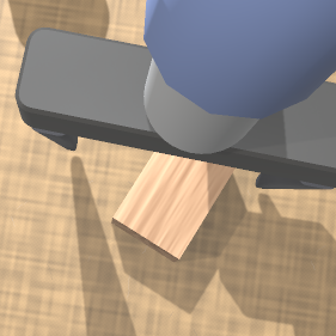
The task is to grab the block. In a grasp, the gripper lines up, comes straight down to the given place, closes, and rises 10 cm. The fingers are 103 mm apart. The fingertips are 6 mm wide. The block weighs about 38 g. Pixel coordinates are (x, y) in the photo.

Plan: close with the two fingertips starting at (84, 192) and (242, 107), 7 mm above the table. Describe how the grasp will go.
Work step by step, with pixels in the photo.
Way in: clear.
The fingers overlap it by 17 mm from their tips.
They meet a corner or a slope.
That's too steep for friction to hold.
Answer: It slips out as the fingers close.
